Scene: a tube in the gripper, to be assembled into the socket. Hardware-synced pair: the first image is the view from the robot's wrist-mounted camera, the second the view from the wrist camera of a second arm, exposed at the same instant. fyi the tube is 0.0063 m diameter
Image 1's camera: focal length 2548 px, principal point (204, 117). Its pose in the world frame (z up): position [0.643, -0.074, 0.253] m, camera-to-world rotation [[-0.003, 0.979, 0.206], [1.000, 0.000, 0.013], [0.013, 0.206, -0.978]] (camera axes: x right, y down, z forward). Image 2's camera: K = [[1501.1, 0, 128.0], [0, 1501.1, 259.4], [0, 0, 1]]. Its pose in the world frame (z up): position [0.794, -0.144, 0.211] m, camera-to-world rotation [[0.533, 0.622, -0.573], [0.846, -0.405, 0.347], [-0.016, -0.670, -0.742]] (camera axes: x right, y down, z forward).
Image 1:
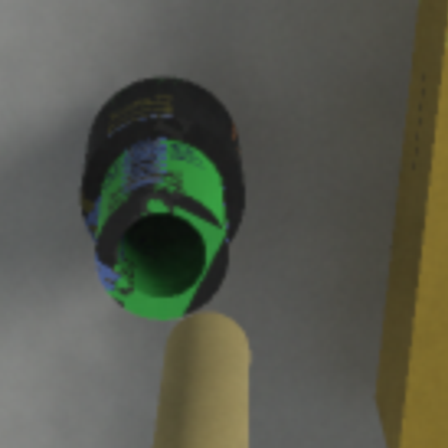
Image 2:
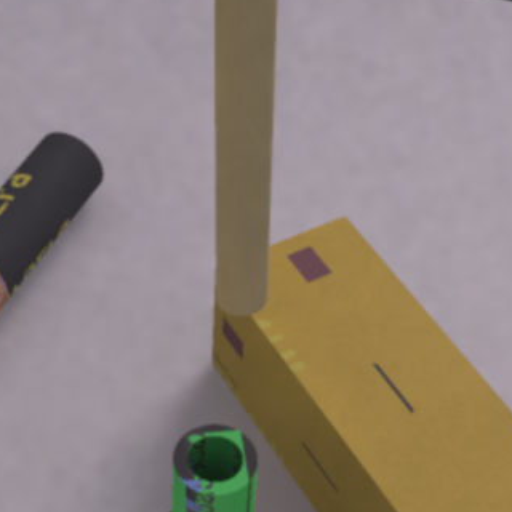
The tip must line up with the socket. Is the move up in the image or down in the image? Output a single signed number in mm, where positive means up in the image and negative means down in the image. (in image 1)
-0.8
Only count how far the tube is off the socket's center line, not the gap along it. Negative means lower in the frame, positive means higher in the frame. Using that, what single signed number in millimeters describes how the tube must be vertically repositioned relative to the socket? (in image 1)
-0.8 mm
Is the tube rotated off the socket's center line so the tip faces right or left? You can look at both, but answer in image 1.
Right
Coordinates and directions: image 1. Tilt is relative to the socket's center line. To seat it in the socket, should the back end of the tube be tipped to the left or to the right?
right
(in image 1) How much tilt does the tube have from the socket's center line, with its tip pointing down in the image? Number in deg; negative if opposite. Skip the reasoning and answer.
0
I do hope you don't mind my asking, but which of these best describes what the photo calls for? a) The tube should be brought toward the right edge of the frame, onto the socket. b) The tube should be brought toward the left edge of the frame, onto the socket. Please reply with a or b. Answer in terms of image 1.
b
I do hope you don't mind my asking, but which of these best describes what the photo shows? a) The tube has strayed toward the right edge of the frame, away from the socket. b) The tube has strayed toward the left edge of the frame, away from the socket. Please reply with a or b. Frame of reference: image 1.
a
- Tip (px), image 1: (207, 352)
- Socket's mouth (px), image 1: (162, 255)
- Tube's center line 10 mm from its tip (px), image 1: (204, 394)
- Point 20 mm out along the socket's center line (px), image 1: (161, 321)
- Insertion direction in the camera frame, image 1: [-0.01, -0.21, 0.98]
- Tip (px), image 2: (241, 296)
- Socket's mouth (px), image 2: (215, 458)
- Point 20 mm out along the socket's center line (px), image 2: (219, 368)
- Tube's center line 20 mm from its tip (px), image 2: (243, 181)
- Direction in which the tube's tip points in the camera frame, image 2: [0.05, 0.66, 0.75]
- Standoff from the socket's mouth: 30.9 mm
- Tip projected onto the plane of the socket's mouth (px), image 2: (232, 443)
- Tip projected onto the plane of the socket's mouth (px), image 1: (202, 246)
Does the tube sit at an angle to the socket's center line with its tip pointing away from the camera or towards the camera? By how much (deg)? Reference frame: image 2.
1° away
